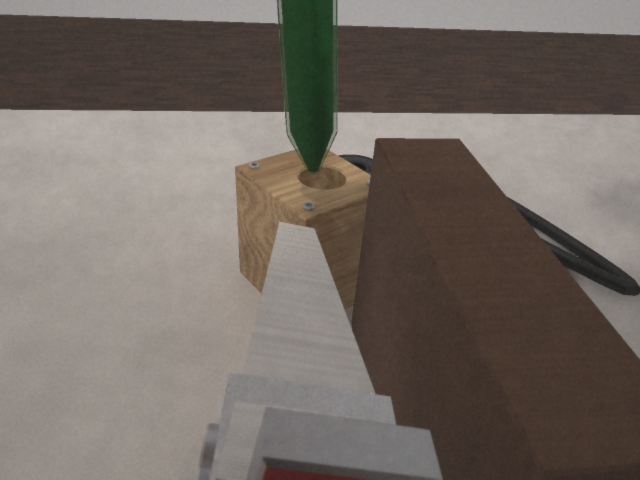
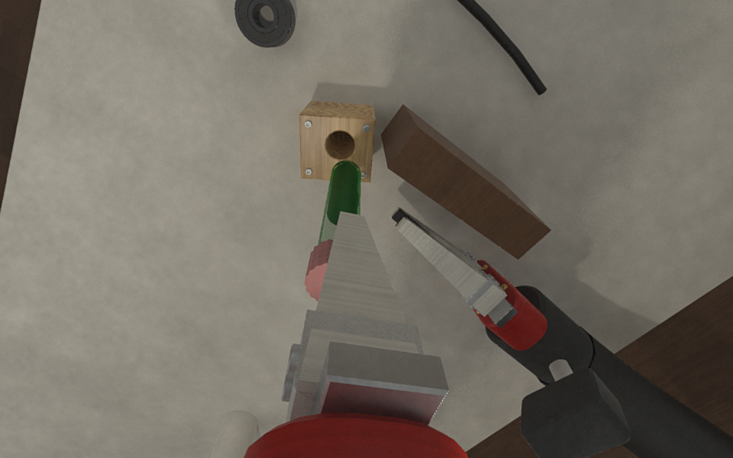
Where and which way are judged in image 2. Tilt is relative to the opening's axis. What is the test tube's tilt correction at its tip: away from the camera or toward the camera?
The tip needs 6° away from the camera.

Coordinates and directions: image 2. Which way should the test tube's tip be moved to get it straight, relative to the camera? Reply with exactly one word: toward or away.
away

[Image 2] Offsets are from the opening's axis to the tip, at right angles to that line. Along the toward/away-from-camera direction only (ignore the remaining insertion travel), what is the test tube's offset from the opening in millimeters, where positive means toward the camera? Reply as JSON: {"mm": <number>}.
{"mm": -8}

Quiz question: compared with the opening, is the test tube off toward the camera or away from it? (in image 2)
Away from it

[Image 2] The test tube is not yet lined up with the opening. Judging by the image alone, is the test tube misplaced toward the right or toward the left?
Toward the right

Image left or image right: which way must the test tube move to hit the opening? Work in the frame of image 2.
Image left
